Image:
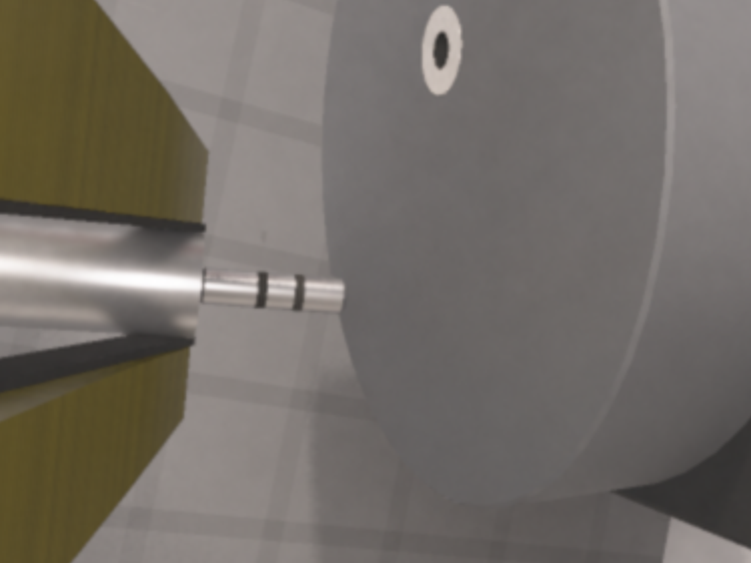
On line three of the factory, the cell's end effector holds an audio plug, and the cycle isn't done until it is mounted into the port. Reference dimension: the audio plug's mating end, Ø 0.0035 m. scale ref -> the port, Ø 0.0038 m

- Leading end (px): [344, 296]
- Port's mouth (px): [441, 50]
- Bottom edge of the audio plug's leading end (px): [343, 309]
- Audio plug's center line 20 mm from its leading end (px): [131, 280]
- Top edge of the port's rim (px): [441, 31]
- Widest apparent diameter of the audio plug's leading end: 25 px
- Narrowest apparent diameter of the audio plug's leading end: 5 px
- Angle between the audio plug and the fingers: 68 deg
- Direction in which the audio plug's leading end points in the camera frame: [0.95, 0.09, 0.29]
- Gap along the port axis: 8.9 mm
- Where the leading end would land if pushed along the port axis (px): [427, 293]
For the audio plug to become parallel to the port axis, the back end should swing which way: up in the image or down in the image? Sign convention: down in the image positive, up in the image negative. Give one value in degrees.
6
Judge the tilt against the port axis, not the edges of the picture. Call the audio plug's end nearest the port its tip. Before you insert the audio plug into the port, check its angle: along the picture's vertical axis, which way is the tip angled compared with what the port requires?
Down
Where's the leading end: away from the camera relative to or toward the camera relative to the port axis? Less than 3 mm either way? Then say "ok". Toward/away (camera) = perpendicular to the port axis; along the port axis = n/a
ok
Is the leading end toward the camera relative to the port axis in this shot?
No
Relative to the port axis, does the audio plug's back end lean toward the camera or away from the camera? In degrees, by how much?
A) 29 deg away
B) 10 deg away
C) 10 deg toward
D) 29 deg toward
B
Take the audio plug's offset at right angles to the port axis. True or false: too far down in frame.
True
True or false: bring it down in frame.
False
